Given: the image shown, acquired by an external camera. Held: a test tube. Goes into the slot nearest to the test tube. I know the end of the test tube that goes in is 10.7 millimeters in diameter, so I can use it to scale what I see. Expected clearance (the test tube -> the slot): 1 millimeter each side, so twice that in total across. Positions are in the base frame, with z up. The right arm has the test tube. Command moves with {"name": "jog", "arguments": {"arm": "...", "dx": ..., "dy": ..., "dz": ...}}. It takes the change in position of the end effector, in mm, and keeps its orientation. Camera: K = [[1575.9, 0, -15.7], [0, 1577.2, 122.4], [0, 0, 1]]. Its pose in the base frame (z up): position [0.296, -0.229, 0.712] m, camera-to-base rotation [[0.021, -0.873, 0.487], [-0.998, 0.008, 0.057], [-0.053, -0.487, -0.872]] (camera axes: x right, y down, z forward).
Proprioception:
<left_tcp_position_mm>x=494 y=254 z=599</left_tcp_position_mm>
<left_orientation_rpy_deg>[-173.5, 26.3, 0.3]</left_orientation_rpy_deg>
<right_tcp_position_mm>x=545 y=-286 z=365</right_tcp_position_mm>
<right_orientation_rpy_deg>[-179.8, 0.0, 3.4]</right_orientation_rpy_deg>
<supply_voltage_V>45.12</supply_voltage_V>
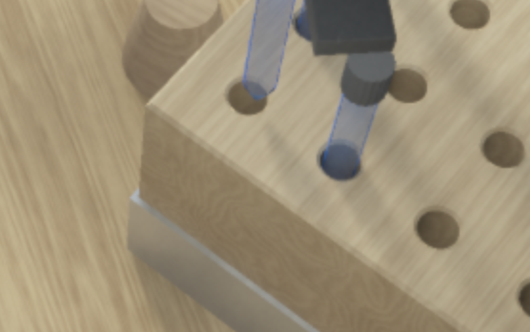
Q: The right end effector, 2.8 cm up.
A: {"name": "jog", "arguments": {"arm": "right", "dx": 0, "dy": 0, "dz": 28}}
